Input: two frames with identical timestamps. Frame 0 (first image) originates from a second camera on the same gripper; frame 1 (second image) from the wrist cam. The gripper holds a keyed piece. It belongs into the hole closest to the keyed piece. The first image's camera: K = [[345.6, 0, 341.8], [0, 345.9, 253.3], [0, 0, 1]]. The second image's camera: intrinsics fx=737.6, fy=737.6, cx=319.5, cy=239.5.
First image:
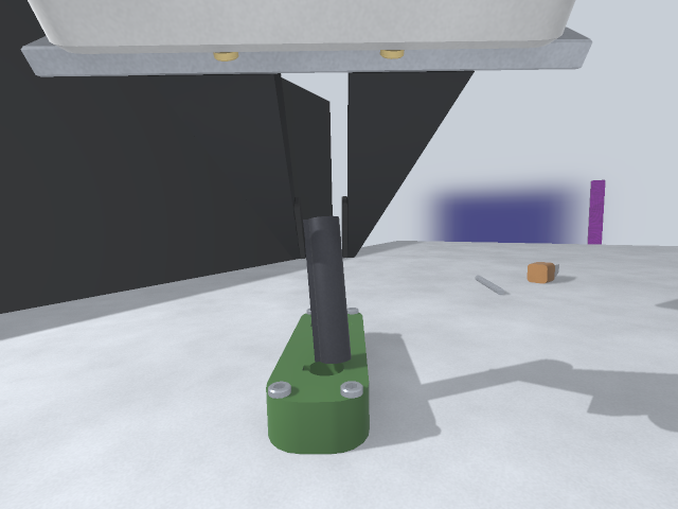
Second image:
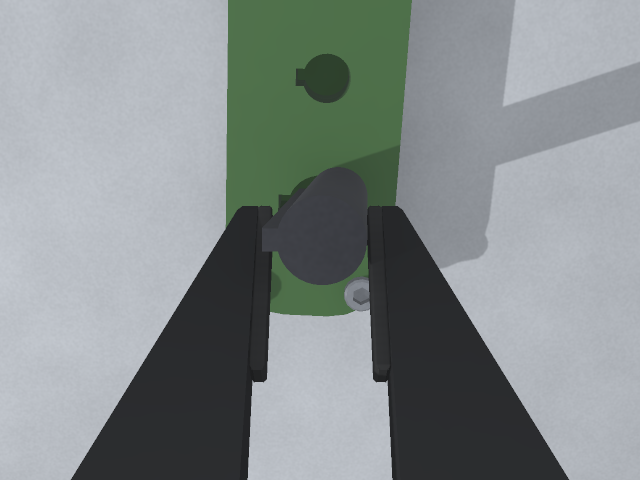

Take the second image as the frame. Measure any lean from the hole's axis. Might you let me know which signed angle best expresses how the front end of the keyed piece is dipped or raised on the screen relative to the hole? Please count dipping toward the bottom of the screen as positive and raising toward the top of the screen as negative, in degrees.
+7.5°
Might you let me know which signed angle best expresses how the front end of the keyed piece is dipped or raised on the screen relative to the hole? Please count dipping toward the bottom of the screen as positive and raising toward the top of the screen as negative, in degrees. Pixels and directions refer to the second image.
+7.5°
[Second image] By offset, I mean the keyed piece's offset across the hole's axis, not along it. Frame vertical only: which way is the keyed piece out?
Toward the top
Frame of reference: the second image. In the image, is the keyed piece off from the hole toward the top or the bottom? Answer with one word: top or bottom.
top
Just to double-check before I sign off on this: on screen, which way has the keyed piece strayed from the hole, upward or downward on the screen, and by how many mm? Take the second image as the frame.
Upward, 3 mm
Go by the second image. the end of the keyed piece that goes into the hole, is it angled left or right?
right
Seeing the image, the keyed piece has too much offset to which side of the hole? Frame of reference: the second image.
The right
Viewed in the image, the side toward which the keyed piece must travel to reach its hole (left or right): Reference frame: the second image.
Left
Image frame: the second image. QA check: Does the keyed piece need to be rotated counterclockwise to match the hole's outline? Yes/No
No
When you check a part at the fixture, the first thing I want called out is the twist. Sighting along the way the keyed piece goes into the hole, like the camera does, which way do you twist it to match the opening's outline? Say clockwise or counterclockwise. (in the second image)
clockwise
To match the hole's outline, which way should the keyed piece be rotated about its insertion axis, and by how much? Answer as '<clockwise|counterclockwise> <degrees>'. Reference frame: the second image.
clockwise 2.8
